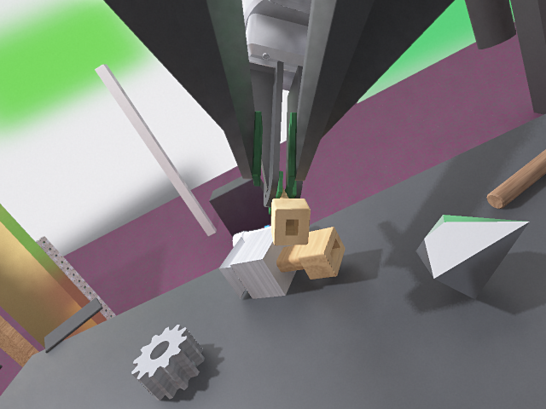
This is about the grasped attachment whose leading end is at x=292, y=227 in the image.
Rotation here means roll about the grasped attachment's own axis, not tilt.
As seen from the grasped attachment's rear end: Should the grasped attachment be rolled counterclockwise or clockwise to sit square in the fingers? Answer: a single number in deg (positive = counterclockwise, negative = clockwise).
+10.3
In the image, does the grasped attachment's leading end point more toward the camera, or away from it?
Toward
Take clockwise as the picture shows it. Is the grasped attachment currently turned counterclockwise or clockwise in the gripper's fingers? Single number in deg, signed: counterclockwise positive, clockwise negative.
+10.3
